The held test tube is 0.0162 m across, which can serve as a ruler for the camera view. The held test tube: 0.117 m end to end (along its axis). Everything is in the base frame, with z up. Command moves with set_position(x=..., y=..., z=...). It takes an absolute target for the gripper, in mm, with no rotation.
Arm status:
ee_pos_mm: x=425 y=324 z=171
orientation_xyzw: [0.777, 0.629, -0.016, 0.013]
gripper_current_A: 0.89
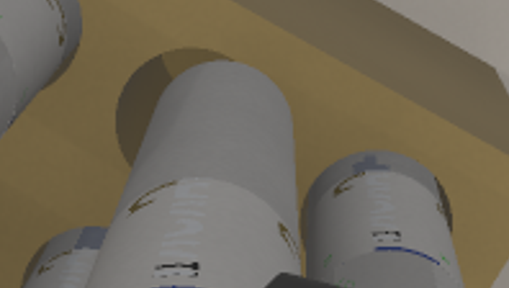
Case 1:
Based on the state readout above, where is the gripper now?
x=425 y=324 z=171
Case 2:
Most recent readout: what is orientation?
[0.777, 0.629, -0.016, 0.013]
